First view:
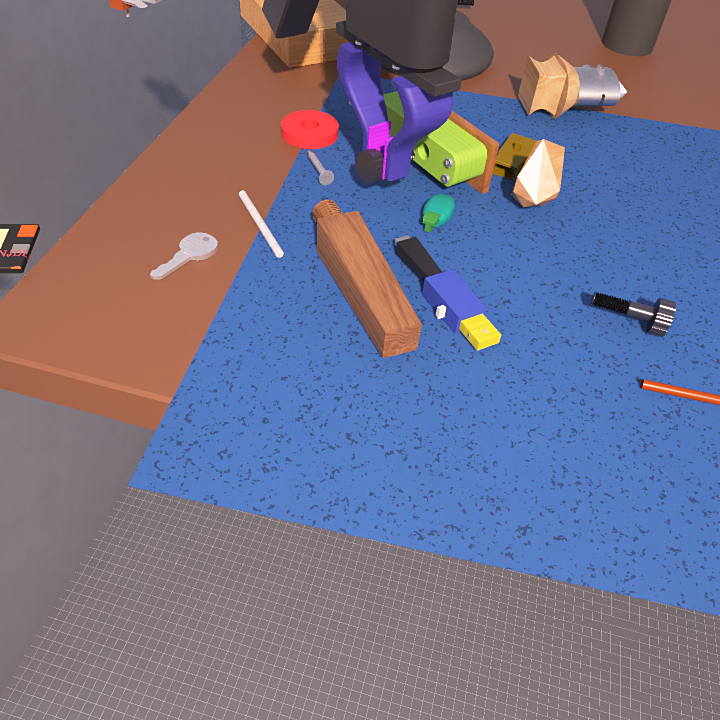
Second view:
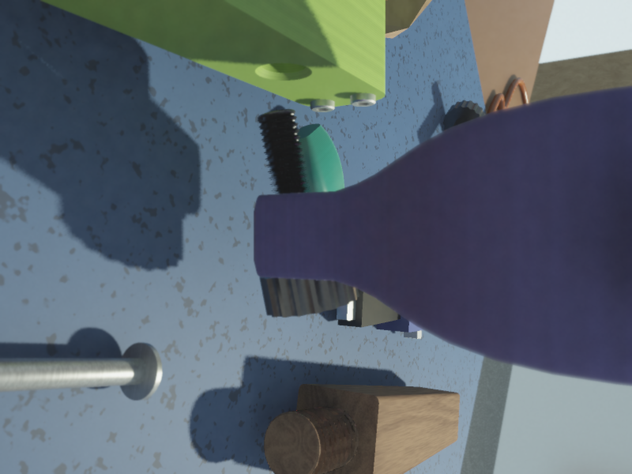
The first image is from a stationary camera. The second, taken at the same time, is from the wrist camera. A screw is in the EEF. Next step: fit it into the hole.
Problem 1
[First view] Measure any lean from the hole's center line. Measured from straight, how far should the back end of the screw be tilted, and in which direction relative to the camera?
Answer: 11.4°, away from the camera

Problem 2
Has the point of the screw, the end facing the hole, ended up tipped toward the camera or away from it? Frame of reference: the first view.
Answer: Away from it

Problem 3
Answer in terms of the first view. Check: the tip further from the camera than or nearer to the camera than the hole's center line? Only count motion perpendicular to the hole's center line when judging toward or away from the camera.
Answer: Further

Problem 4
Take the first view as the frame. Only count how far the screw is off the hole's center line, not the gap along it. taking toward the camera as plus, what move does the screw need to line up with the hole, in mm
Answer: +1.9 mm
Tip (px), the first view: [410, 153]
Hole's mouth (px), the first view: [423, 151]
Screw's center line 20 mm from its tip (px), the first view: [388, 160]
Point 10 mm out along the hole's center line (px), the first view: [410, 155]
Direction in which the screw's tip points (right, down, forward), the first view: [0.72, -0.39, 0.57]
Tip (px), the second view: [276, 113]
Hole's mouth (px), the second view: [283, 72]
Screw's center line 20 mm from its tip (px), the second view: [295, 212]
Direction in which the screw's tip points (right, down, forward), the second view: [-0.19, -0.98, -0.07]
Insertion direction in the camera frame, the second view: [0.00, -1.00, 0.00]
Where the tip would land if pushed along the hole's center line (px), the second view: [276, 69]
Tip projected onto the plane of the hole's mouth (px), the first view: [421, 150]
